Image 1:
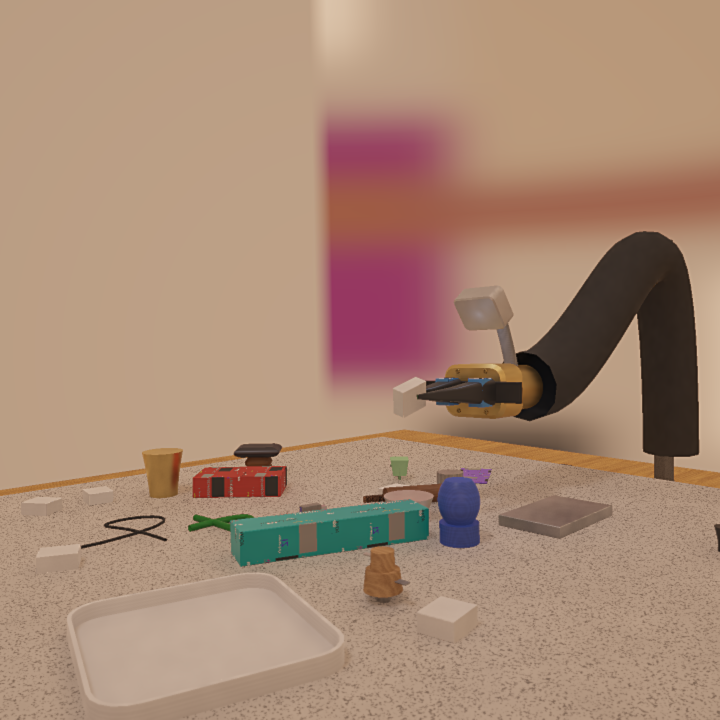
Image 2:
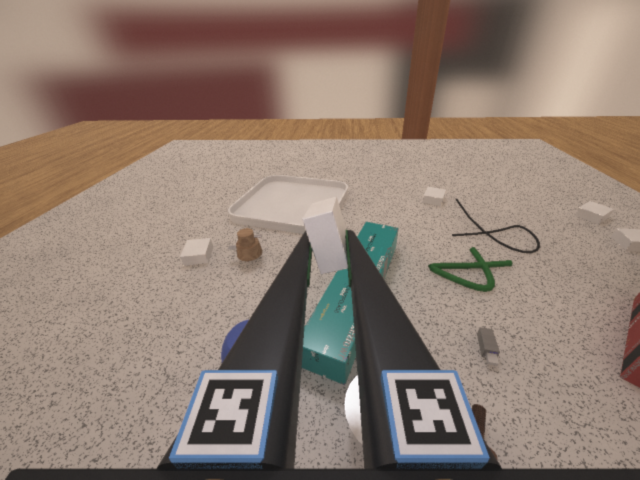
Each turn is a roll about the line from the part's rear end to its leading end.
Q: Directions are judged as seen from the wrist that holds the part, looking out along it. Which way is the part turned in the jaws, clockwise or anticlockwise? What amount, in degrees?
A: Anticlockwise, 16.6°
